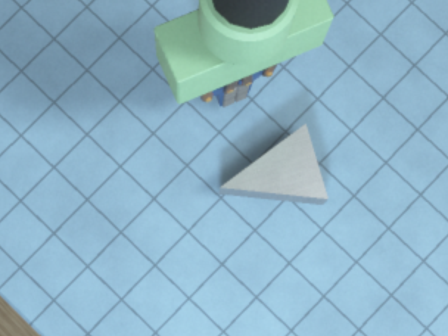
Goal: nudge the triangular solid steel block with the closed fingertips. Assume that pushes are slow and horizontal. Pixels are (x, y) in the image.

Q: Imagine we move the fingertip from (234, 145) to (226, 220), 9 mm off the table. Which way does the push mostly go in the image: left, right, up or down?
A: down

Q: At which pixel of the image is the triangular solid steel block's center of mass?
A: (282, 173)

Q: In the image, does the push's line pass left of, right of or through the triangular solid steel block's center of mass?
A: Left of it

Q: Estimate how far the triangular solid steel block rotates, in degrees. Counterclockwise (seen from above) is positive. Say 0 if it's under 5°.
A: 32
